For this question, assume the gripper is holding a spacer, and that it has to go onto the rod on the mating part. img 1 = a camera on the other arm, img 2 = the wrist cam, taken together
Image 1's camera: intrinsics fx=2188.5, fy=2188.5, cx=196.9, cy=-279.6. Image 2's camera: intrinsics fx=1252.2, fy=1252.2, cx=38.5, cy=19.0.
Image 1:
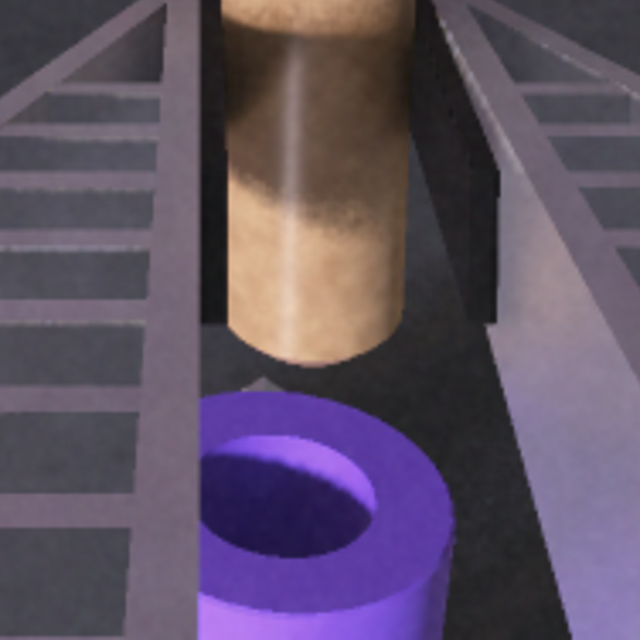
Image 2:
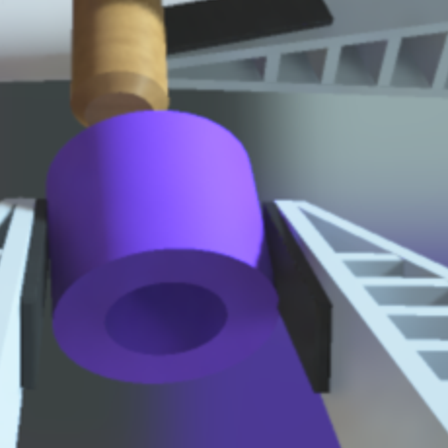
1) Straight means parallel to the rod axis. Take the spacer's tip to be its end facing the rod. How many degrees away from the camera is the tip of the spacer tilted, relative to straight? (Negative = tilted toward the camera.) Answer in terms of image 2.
4°

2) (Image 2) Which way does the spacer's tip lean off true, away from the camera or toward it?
Away

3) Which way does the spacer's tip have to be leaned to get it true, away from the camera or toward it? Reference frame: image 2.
Toward

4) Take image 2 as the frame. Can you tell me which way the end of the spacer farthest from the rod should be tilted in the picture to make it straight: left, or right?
Left

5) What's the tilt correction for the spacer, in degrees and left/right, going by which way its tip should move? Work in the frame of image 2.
4° right

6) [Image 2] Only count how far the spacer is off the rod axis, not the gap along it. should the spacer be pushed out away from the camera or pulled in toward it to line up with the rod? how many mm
pushed out away from the camera, 2.0 mm

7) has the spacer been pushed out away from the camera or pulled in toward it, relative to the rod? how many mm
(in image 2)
pulled in toward the camera, 2.0 mm

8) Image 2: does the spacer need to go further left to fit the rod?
yes
